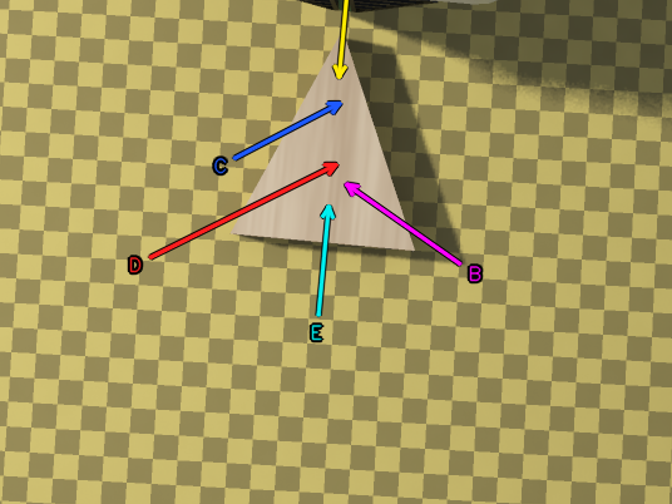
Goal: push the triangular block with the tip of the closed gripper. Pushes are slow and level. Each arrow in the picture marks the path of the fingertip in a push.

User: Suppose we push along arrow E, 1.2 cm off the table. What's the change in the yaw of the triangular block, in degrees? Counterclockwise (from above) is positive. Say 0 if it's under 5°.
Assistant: 0
